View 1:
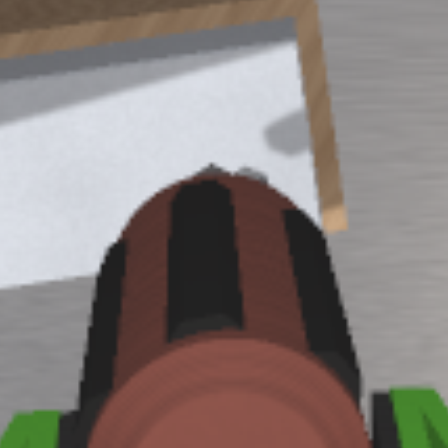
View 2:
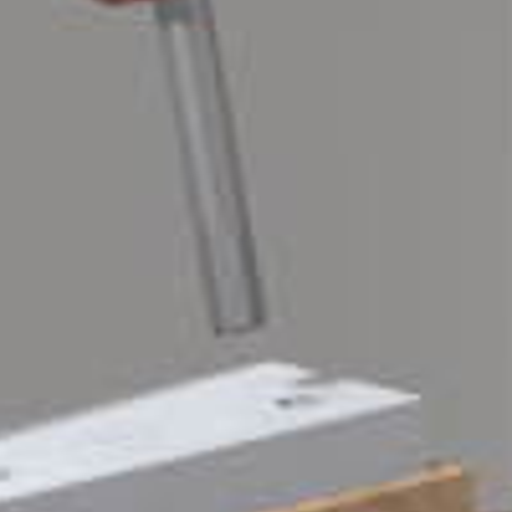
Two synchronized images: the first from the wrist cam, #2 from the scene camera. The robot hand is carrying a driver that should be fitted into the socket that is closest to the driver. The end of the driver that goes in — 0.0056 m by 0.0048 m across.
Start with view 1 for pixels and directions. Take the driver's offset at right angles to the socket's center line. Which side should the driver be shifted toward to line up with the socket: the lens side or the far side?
the far side

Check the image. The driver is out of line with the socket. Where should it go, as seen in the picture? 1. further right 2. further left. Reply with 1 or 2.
1

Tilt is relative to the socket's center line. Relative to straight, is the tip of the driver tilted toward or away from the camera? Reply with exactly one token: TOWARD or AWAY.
AWAY

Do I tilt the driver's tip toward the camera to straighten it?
Yes.

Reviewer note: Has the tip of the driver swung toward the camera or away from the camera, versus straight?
The tip has swung 11.6° away from the camera.
